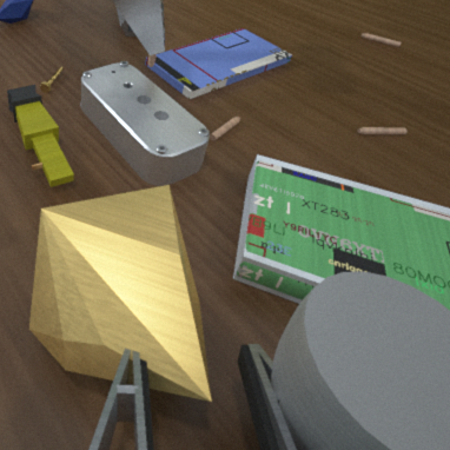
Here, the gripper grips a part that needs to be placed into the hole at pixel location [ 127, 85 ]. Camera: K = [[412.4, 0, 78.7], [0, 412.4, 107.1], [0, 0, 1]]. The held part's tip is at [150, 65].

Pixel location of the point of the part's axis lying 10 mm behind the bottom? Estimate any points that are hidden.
[152, 55]
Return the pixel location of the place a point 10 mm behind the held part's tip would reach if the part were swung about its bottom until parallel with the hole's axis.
[152, 51]
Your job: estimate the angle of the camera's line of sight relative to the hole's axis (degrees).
55.6
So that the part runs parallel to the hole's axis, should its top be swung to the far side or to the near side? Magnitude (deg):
Can't tell exactly from this view: somewhere between 11.0 degrees to the far side and 40.0 degrees to the far side. I'd look again from closer, or from another side.
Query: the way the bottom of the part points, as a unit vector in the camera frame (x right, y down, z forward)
[0.03, 0.57, 0.82]
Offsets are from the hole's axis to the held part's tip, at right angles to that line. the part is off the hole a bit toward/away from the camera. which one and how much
away, 23.4 mm
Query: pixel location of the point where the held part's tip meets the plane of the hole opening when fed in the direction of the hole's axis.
[150, 66]
